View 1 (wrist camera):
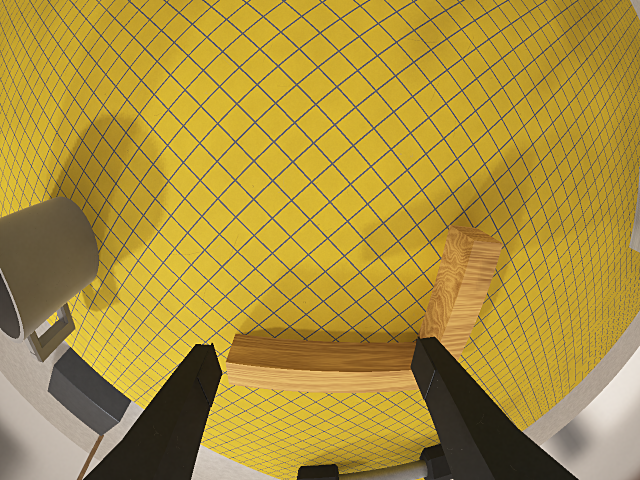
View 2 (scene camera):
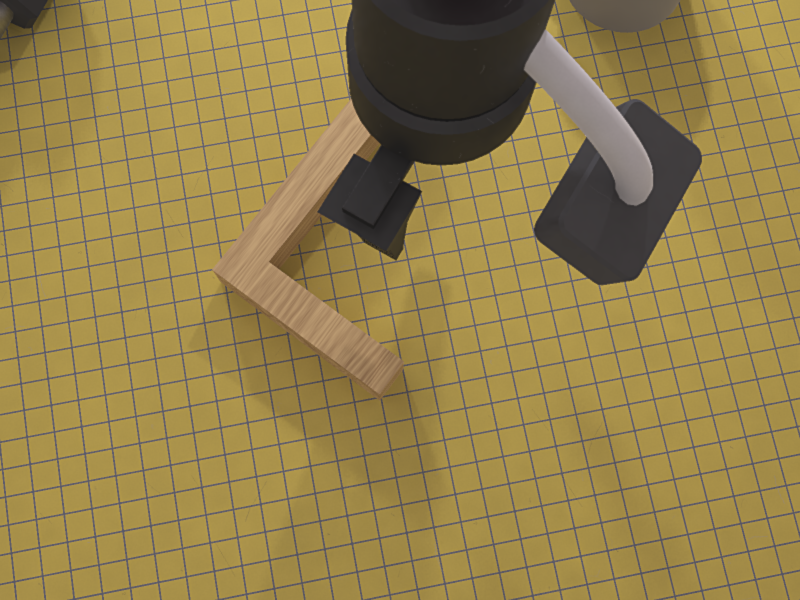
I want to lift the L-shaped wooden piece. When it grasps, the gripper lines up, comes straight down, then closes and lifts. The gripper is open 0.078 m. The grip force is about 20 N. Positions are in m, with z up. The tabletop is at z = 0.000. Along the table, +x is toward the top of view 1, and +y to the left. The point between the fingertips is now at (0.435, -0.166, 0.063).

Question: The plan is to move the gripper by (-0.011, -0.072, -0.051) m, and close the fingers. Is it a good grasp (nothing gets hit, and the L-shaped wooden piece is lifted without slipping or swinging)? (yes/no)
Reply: yes

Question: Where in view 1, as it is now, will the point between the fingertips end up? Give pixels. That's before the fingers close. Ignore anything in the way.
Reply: (433, 304)

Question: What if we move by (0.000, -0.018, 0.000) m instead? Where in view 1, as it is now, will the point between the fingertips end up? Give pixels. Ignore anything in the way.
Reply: (362, 358)

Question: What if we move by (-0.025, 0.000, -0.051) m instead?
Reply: (314, 330)

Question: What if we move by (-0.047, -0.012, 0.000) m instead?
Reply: (341, 423)

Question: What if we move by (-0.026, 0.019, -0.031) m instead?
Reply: (280, 354)

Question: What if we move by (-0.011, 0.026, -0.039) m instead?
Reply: (266, 323)

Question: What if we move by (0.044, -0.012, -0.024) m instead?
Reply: (346, 230)

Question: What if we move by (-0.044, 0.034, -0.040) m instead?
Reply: (258, 364)

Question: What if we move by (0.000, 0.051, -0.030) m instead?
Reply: (211, 313)
